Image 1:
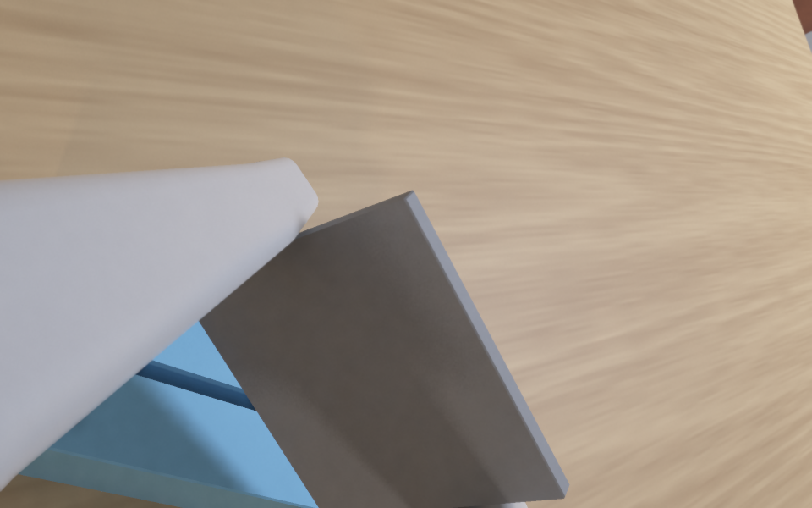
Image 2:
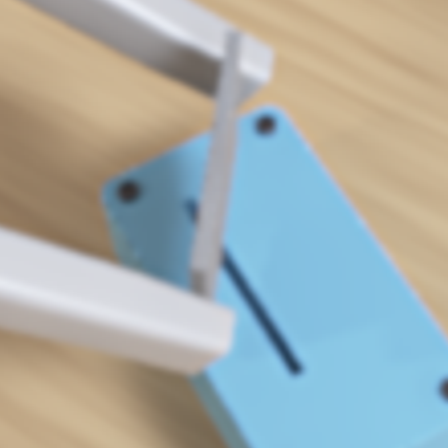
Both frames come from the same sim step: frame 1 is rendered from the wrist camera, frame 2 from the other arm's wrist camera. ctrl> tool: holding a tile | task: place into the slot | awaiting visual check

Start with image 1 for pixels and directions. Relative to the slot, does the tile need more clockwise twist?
No.

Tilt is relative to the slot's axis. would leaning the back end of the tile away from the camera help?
no

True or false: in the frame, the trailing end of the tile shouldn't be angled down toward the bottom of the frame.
True

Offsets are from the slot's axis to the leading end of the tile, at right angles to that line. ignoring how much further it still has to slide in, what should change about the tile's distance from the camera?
make it farther

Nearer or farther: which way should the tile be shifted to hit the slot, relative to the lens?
Farther

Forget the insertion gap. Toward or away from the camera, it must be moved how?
Away from the camera
